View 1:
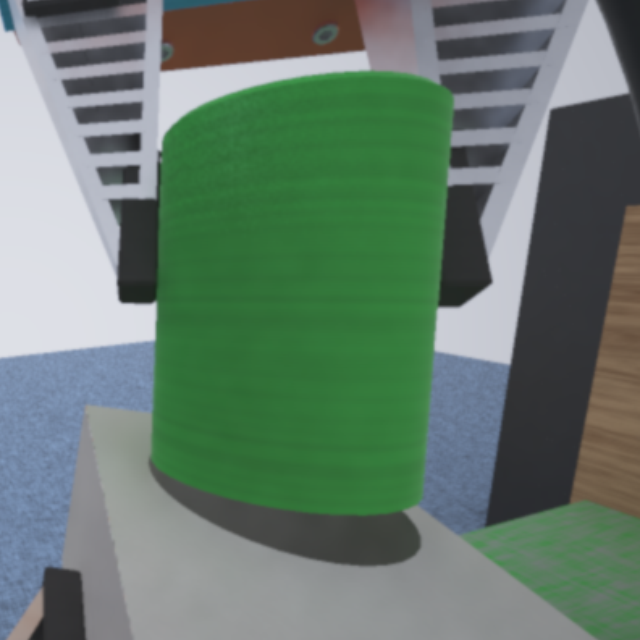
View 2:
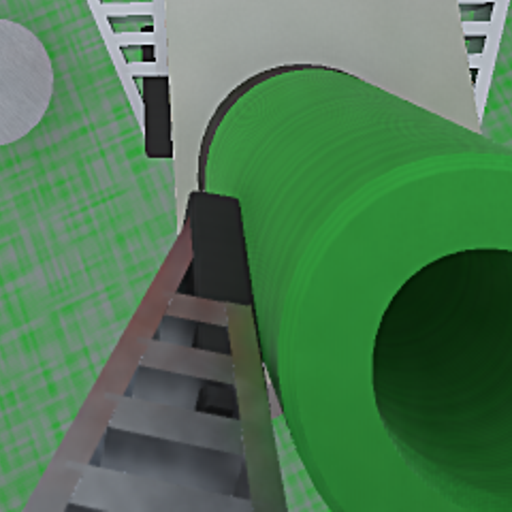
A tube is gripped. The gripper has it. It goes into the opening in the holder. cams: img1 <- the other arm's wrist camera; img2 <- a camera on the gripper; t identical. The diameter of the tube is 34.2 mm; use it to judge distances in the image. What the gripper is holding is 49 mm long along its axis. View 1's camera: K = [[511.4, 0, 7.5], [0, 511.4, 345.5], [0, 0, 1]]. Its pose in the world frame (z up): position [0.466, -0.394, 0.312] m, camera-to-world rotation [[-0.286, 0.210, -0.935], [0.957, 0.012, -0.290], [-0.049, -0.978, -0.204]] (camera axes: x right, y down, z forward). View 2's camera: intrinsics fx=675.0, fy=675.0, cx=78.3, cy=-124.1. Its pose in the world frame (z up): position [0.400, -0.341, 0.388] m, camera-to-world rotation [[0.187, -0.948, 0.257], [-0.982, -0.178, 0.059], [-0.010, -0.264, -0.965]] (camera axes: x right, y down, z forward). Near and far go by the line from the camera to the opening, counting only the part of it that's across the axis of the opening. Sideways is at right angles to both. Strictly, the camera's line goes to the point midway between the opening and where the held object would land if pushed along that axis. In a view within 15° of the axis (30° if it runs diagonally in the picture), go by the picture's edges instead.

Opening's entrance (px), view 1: (271, 487)
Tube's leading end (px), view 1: (272, 467)
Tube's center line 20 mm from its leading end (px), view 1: (279, 330)
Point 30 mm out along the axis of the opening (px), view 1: (321, 284)
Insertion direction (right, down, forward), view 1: [-0.11, 0.97, 0.23]
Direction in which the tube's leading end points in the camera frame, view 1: [-0.01, 1.00, 0.08]
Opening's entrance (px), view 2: (312, 181)
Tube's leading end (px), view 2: (319, 185)
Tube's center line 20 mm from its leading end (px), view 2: (368, 238)
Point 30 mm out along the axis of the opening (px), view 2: (355, 224)
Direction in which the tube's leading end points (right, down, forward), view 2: [0.06, 0.13, 0.99]
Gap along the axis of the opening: 3.2 mm
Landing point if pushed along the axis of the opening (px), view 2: (316, 182)
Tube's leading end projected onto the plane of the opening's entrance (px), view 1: (267, 487)
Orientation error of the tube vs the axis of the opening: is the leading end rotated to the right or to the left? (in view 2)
Left
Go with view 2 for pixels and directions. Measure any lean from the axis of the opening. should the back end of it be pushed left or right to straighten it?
left
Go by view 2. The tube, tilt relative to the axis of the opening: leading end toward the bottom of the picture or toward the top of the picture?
Up
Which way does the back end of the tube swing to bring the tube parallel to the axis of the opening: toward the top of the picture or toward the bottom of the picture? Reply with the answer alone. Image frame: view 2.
Up
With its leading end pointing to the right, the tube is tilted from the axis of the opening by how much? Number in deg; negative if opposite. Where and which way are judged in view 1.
9
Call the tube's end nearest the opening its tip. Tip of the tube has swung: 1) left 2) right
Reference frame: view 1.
2
